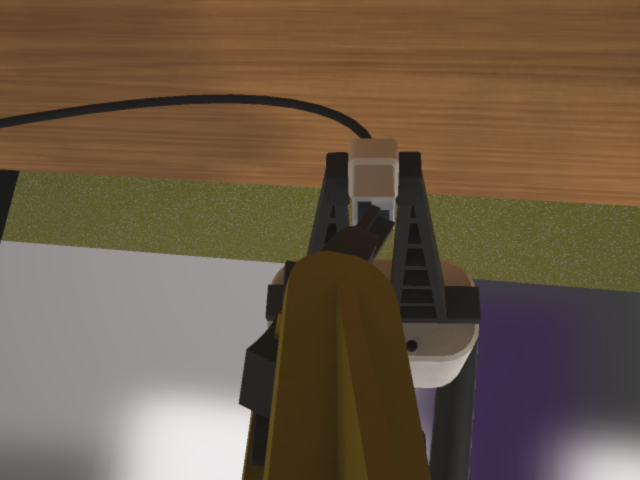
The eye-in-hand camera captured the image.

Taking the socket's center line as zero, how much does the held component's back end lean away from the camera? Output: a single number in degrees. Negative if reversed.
-5
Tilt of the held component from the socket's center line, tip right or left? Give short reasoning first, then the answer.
Tip at [381, 220]
50 mm back along its center line: [292, 355]
If it were straight, that would be at [384, 383]
The difference has a component of 92.0 px left
At about 5.42 px/mm, that's 92.0 / 5.42 = 17.0 mm
Its back end leans asin(17.0 / 50) = 20° that way, so its tip points right
=> right
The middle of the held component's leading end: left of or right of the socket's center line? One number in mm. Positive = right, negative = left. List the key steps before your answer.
Tip at [381, 220], socket at [373, 214]
Gap along the axis ≈ 1.3 mm
Pushed straight in, it lands at [381, 216]
Its miss has a component of 7.8 px right
Scale that way ≈ 4.03 px/mm
Offset = 7.8 / 4.03 = 1.9 mm
=> +1.9
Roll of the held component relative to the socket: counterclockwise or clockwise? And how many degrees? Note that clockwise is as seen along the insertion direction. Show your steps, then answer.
Across its tip, its midline runs from [368, 214] to [394, 225]
Matched to the socket, that would run from [368, 217] to [394, 222]
So it's rolled about 13° clockwise
=> 13 deg clockwise
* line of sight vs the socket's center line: 36 deg
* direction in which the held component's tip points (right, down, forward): [0.41, -0.53, 0.75]
